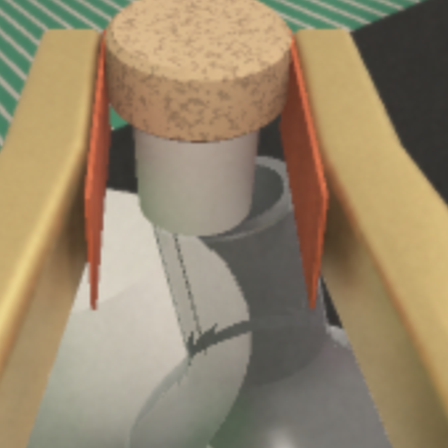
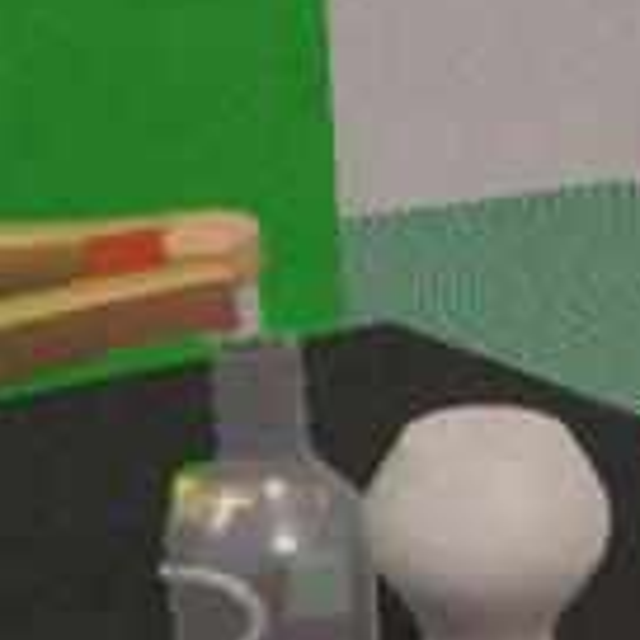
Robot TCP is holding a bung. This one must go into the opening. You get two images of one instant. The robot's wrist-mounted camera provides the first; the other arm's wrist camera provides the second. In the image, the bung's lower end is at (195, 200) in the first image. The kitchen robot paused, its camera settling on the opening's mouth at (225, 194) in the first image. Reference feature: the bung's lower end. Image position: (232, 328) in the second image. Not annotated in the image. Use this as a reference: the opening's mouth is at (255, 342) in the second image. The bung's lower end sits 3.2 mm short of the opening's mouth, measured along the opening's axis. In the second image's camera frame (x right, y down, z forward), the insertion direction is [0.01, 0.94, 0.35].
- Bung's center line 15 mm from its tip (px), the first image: (196, 113)
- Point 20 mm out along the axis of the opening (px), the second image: (249, 268)
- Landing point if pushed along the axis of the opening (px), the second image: (233, 339)
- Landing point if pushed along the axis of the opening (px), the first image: (199, 219)
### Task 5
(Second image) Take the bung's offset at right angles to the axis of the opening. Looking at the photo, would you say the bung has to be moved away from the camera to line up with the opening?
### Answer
No
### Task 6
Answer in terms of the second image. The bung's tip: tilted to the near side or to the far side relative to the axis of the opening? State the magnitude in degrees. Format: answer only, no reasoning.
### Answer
12° to the far side
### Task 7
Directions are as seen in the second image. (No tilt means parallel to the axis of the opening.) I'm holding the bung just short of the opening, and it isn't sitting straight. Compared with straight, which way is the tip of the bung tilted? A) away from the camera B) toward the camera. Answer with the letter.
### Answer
A
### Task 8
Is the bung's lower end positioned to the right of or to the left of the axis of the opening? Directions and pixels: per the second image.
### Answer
Left
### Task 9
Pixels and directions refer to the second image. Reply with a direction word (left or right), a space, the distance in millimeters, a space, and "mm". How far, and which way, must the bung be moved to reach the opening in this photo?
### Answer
right 5 mm
